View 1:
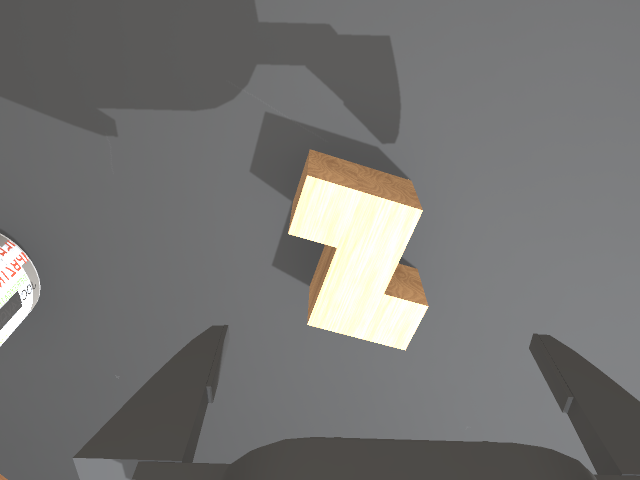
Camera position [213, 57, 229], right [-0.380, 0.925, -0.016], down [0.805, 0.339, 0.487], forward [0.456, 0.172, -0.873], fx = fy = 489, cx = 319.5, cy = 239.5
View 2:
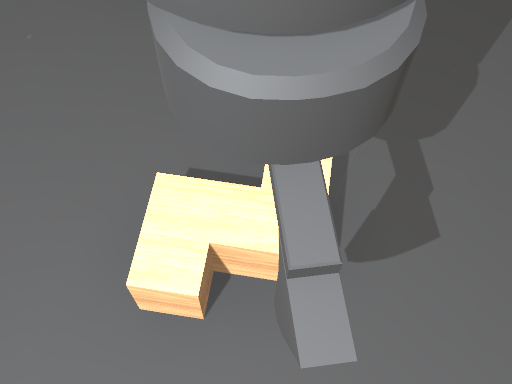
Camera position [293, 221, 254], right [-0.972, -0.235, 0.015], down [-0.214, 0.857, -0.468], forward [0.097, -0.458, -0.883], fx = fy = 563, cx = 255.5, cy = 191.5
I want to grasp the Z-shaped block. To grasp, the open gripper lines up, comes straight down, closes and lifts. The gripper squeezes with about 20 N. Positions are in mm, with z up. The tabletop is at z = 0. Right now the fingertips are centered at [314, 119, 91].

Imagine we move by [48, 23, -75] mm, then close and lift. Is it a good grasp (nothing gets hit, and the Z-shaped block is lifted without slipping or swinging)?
No

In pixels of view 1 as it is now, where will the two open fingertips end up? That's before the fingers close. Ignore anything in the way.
[268, 318] and [467, 324]

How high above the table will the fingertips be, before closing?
17 mm

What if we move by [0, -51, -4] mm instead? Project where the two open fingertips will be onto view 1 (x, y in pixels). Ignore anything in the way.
[91, 279] and [401, 288]

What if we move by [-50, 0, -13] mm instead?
[279, 201] and [601, 210]

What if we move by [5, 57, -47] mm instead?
[360, 312] and [592, 318]

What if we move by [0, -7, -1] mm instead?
[210, 323] and [511, 332]

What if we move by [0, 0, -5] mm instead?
[231, 323] and [525, 332]

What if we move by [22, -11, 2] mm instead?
[183, 368] and [474, 377]

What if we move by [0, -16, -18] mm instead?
[198, 289] and [478, 296]

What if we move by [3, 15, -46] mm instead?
[277, 279] and [518, 286]
